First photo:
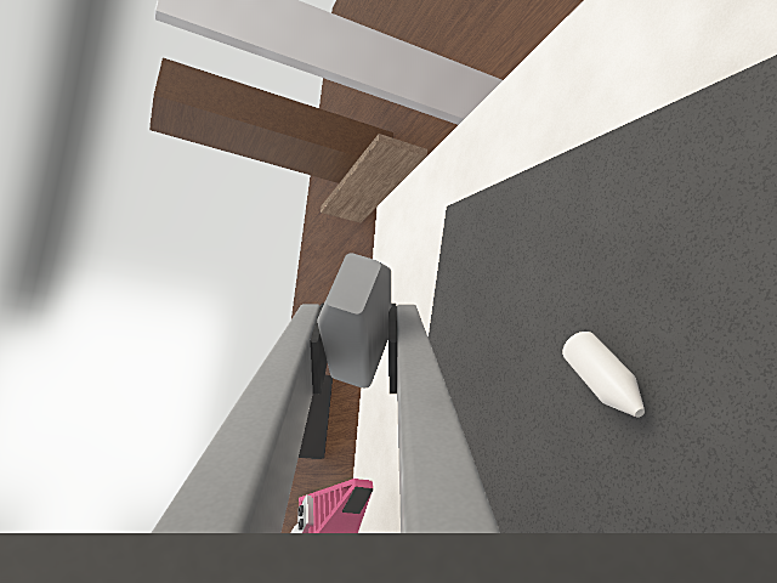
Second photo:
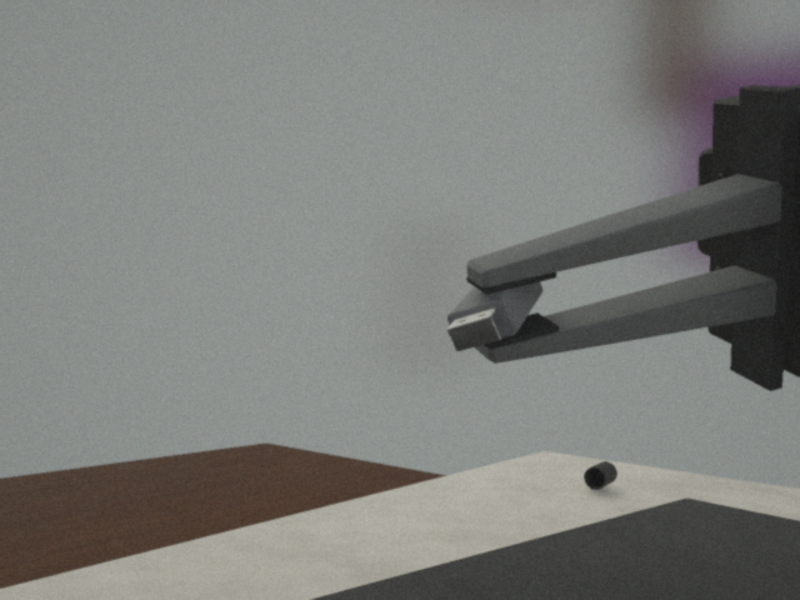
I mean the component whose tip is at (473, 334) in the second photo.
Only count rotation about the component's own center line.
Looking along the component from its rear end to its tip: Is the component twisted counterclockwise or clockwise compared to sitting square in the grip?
clockwise
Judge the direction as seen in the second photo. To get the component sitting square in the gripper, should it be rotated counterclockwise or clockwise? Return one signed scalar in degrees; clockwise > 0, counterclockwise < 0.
19
